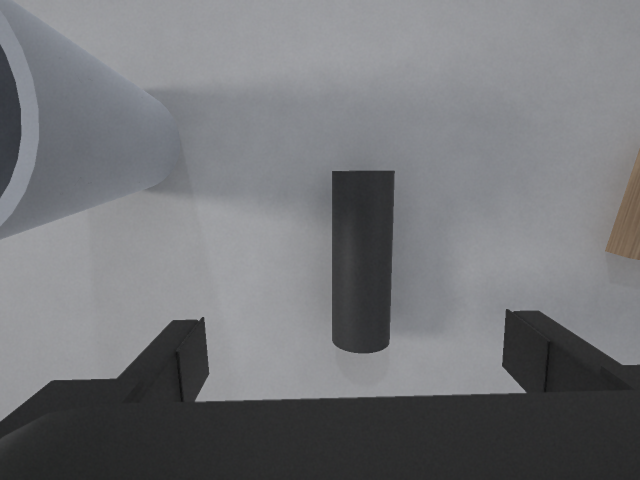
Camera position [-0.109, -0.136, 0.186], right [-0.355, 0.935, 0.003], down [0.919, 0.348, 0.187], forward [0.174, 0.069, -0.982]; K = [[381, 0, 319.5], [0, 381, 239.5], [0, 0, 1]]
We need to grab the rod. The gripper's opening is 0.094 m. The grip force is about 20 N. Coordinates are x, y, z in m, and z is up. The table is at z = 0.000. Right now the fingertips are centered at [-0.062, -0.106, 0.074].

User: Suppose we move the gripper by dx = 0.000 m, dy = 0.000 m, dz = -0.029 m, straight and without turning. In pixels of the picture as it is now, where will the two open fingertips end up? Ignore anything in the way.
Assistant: [228, 311] and [468, 305]

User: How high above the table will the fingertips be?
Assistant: 0.044 m

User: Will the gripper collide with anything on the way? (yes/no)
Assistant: no

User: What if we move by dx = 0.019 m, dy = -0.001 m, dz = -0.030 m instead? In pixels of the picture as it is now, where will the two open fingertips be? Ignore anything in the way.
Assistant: [211, 351] and [445, 345]

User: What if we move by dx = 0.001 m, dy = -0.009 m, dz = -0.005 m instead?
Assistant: [185, 333] and [470, 325]
